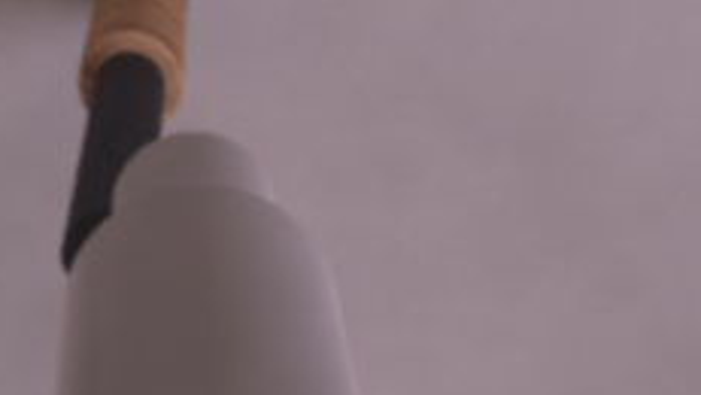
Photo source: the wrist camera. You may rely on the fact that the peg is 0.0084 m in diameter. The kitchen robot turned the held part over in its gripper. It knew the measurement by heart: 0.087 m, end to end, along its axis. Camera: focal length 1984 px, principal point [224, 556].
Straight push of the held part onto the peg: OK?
No. Swing the held part's back end 2° to the left, pivoting on its leading end. Move the held part 7.5 mm to the left and 6.9 mm further from the camera. Then slide it straight on.
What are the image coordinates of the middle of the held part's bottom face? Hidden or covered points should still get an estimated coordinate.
[193, 209]
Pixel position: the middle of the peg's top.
[105, 257]
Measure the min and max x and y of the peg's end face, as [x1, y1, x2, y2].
[65, 220, 144, 294]
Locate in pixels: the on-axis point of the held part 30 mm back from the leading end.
[201, 344]
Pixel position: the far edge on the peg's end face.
[102, 294]
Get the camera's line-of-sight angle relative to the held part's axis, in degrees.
20°
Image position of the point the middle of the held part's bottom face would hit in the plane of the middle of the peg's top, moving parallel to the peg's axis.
[193, 195]
